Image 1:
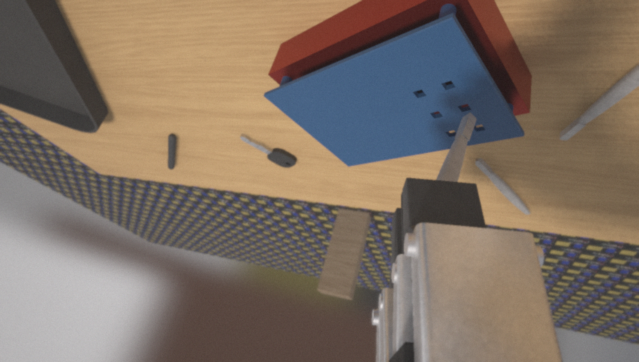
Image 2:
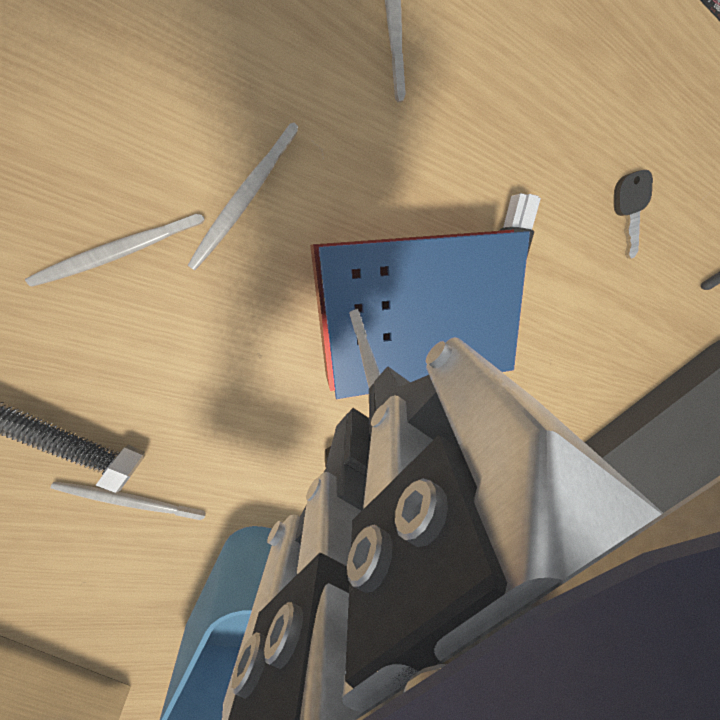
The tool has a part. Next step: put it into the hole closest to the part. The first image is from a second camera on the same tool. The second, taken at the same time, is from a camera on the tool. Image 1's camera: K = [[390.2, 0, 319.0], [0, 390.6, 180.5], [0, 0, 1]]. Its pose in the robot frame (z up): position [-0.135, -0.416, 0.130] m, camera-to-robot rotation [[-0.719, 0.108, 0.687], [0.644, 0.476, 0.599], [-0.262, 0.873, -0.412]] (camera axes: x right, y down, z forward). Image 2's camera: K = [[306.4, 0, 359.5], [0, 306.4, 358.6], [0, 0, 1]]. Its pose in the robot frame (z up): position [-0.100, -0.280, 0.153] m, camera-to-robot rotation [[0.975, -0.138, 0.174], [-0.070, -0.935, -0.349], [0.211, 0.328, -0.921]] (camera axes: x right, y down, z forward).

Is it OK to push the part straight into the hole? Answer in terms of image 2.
No. Tilt the part's tail end 21.0 degrees up in the image, pivoting on its tip. Roll it 19.9 degrees clockwise, as seen from its tail end. Move the part 2.8 mm right. Then slide it straight in.
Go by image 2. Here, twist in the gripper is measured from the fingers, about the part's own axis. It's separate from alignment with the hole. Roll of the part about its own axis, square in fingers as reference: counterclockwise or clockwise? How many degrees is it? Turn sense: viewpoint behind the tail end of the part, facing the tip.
Hard to tell from this view: somewhere between 42.0 degrees clockwise and 15.0 degrees clockwise. A closer look or another angle would help.
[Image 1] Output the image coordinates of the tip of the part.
[470, 115]
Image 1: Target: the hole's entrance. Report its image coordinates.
[464, 108]
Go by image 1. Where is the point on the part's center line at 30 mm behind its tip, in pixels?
[452, 165]
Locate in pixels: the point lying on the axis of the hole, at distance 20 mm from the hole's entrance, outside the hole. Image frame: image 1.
[458, 152]
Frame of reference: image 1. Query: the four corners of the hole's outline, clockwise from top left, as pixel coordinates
[457, 106], [467, 103], [471, 109], [461, 112]
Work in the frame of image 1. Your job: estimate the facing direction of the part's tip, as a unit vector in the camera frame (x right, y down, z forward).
[0.44, -0.64, 0.63]
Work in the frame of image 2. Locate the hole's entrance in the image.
[359, 308]
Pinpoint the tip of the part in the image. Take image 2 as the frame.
[354, 312]
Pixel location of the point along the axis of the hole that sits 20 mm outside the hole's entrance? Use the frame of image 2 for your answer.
[370, 318]
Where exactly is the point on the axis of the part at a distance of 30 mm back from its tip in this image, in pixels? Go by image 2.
[369, 361]
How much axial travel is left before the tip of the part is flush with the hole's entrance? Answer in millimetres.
4.6 mm
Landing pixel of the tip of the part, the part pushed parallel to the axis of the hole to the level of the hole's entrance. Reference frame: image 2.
[352, 309]
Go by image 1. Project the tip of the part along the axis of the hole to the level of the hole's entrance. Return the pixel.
[471, 105]
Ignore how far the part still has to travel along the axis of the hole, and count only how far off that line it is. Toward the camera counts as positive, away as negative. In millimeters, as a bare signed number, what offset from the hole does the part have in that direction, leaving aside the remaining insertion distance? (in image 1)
1.6
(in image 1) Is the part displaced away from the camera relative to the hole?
No
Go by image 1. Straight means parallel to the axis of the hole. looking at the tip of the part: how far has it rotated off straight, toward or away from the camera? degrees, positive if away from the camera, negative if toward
+19.9°
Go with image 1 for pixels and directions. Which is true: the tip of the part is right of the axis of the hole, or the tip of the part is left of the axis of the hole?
right
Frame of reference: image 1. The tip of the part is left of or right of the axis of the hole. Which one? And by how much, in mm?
right, 2.4 mm
